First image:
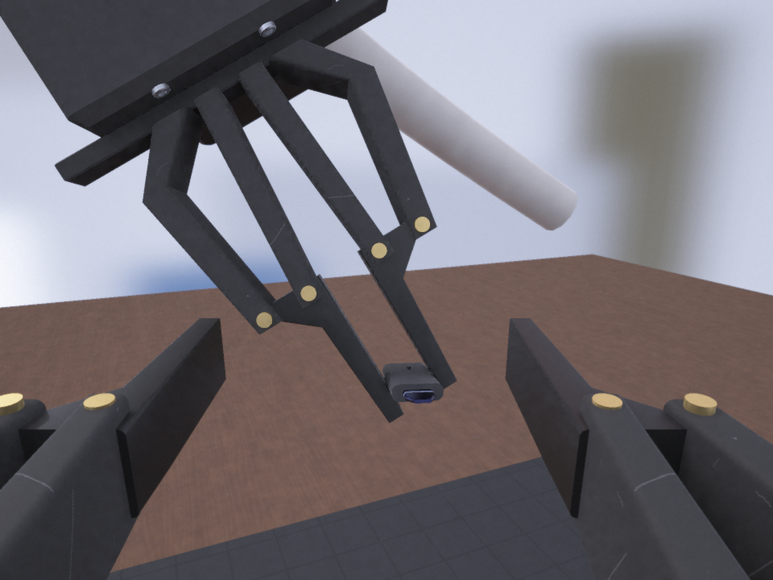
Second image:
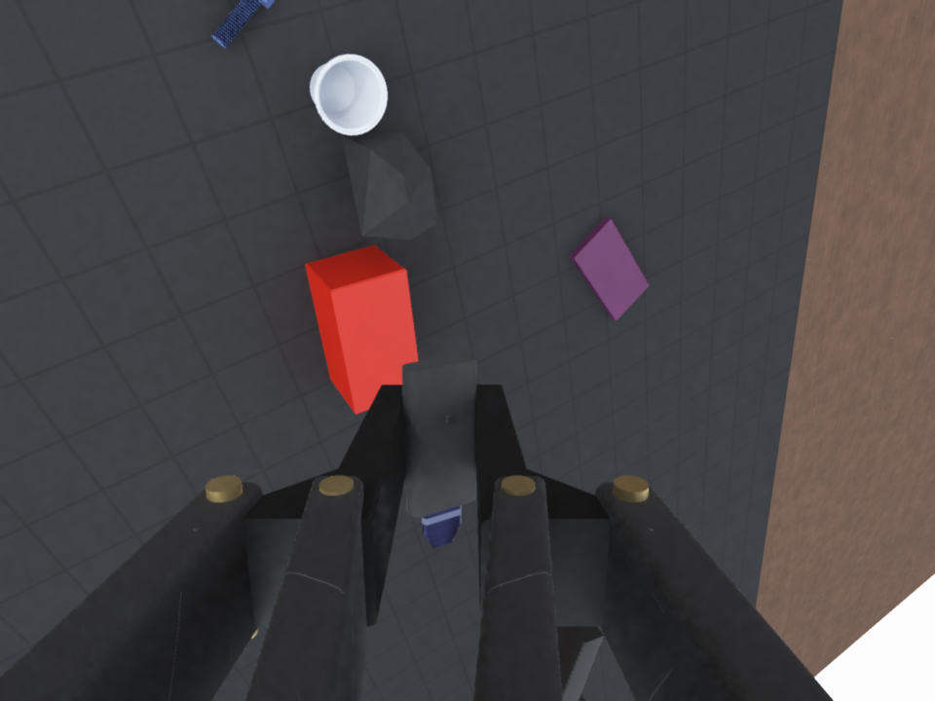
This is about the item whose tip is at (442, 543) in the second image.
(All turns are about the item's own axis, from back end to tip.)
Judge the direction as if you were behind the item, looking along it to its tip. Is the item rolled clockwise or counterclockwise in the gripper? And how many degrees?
30 degrees counterclockwise
